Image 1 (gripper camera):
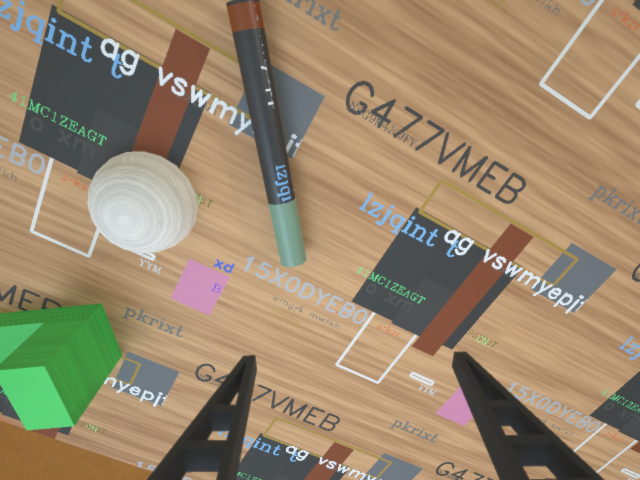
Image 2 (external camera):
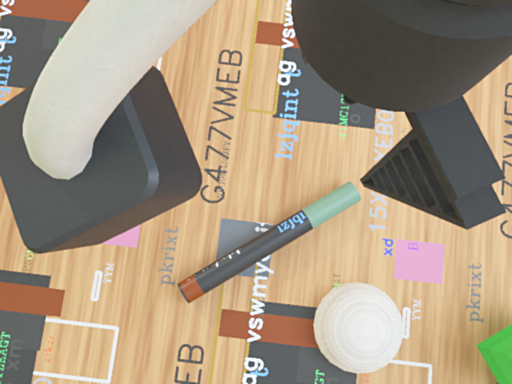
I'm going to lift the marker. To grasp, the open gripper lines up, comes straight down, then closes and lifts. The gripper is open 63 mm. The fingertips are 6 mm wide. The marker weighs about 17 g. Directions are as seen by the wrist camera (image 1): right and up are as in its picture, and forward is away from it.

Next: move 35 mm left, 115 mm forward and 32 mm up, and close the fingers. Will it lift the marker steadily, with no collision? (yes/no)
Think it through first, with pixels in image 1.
Open fingertips: (230, 252) and (332, 250)
Their height above the table: 7 mm
Way in: clear.
The fingers overlap it by 9 mm from their tips.
Width at the pads: 15 mm
Once gripped, the pads press on it head-on.
Weight: about 17 g
Center of mass: (271, 148), 63 mm horizontally from the middle of where it's gripped
The pads can hold that.
Answer: yes
